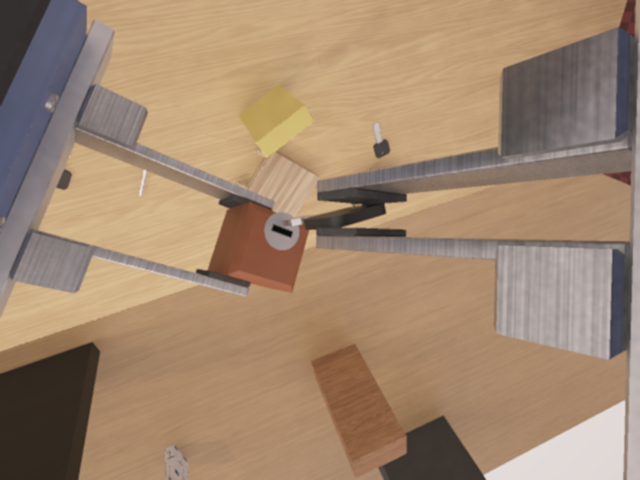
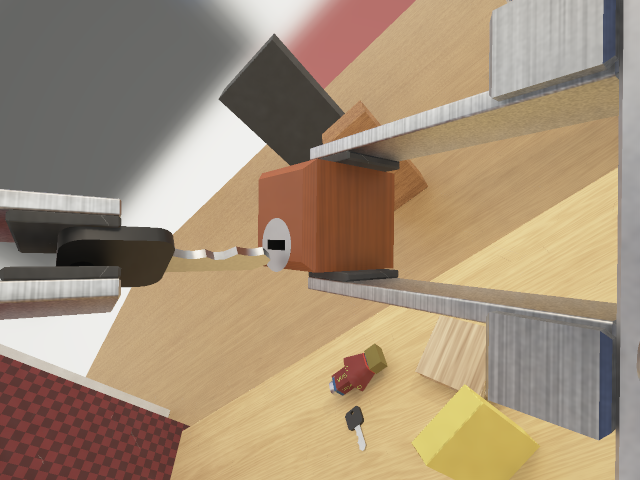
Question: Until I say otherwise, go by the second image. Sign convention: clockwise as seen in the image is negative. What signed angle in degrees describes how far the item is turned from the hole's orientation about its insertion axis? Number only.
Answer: 32.9
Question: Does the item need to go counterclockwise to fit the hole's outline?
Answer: No
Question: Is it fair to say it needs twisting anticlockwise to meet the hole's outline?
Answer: No
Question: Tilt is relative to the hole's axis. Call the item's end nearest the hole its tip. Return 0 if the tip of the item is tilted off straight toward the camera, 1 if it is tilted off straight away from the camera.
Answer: 0
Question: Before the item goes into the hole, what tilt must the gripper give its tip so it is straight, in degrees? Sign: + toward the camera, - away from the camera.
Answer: -2.3°
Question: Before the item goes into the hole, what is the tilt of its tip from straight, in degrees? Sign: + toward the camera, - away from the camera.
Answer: +2.3°
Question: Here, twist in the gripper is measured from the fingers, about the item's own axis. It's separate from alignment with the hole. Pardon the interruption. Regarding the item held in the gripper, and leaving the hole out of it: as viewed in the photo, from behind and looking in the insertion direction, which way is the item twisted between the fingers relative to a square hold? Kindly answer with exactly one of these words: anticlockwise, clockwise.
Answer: anticlockwise
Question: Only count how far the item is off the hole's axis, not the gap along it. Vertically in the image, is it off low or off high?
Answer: Low
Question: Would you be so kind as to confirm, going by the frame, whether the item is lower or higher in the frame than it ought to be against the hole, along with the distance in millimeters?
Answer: Lower, 3.5 mm
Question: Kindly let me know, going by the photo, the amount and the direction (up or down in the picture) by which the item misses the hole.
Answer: Down, 3.5 mm
